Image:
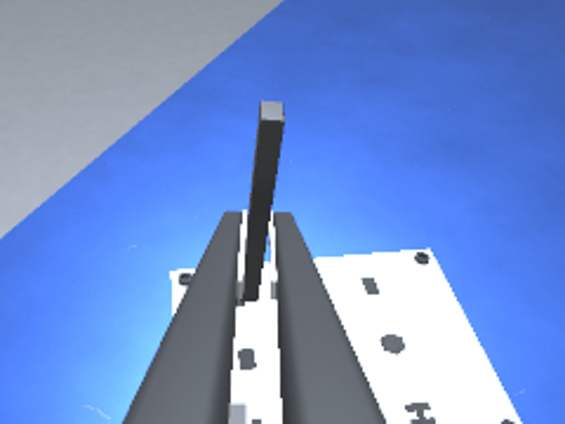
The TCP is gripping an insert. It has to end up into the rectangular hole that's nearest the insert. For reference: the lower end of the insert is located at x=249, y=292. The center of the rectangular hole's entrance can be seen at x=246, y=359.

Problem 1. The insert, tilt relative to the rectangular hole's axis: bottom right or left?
Left
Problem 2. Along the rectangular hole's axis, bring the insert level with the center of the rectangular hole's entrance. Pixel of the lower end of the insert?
x=246, y=359
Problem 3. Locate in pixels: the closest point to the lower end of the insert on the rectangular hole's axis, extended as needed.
x=249, y=292
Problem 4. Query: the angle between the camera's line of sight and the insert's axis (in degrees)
39
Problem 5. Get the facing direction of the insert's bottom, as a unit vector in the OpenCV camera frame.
[-0.09, 0.71, 0.70]
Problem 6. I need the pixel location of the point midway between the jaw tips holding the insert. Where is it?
x=257, y=218
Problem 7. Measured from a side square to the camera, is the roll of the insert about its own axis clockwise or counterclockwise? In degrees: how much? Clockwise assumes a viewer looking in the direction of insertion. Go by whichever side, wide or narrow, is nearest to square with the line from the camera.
Hard to tell from this view: probably between 17° clockwise and 11° counterclockwise. I'd look again from closer, or from another side.
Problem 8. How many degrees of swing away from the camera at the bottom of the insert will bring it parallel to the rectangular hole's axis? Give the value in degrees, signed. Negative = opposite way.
-2
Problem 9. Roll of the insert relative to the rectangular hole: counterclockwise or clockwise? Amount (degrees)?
Unclear from this view: somewhere between 33° clockwise and 5° clockwise. I'd look again from closer, or from another side.
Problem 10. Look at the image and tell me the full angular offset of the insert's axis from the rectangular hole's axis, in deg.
4
